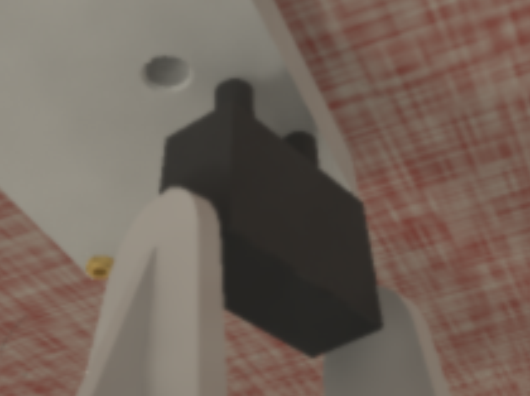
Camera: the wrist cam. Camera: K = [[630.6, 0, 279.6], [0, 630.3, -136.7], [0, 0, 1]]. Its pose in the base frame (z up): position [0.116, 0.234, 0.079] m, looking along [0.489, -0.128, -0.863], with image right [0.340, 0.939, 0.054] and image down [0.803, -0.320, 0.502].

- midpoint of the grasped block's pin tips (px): (267, 116)

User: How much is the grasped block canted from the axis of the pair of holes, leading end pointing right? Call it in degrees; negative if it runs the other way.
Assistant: 0

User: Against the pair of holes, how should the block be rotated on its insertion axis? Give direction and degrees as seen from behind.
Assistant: Clockwise 18°

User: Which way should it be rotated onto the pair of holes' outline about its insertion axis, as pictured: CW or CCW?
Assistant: CW
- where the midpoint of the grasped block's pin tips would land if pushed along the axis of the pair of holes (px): (267, 111)

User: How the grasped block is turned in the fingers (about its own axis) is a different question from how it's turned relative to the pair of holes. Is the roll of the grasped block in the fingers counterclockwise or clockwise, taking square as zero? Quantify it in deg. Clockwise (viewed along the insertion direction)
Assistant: clockwise, 9°

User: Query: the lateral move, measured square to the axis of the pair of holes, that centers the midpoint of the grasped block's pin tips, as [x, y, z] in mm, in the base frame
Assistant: [-7.4, -13.9, 0.0]
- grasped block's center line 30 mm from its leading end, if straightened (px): (274, 274)

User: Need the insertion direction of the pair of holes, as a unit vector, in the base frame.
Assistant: [0.00, 0.00, -1.00]

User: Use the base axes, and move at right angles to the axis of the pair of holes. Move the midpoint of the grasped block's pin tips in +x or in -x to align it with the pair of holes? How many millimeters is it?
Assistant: -x, 7 mm
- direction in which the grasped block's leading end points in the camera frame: [-0.05, -0.50, 0.86]

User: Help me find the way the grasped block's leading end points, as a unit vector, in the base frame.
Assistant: [0.00, 0.00, -1.00]
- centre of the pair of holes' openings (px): (189, 107)

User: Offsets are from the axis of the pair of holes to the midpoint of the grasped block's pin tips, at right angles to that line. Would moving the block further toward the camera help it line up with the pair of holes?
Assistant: Yes

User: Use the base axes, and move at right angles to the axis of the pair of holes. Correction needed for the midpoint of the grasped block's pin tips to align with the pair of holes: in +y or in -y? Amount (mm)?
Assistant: -y, 14 mm
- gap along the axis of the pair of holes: 1 mm
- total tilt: 0°
